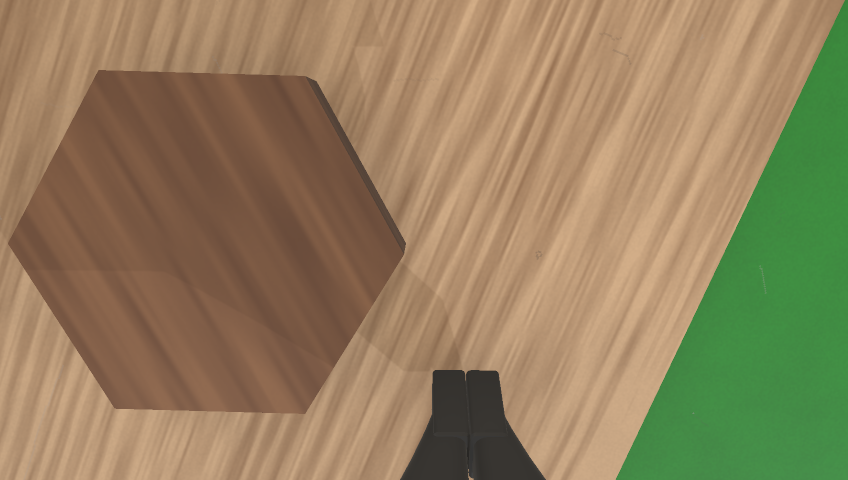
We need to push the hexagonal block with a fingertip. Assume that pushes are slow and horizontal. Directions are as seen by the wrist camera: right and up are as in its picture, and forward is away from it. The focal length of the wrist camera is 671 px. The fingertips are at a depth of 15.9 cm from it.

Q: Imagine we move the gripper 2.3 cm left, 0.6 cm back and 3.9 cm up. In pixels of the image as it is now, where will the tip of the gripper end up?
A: (364, 227)

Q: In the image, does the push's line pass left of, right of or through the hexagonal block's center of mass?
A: Right of it

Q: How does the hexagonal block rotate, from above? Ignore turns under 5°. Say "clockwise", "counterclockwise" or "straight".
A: counterclockwise
